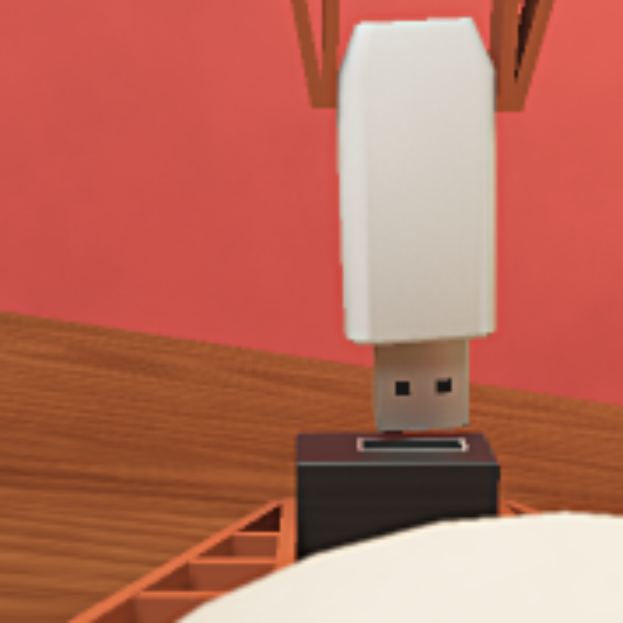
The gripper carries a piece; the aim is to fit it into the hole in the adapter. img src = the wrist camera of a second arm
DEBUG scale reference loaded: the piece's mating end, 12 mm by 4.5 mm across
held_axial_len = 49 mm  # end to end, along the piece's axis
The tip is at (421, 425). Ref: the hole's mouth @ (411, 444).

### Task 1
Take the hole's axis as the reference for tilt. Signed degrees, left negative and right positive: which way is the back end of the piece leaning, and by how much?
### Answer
-3°

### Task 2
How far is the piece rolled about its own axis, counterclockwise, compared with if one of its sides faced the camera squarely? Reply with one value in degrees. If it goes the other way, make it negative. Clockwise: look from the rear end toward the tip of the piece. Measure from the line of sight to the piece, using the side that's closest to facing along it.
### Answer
9

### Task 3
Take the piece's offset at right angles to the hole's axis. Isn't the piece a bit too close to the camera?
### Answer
No

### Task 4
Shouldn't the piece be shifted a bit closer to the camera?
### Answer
Yes
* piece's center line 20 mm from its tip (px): (418, 272)
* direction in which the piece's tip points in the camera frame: [0.05, 0.94, 0.35]
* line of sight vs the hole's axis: 74°
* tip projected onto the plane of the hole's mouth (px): (421, 435)
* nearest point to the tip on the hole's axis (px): (411, 434)
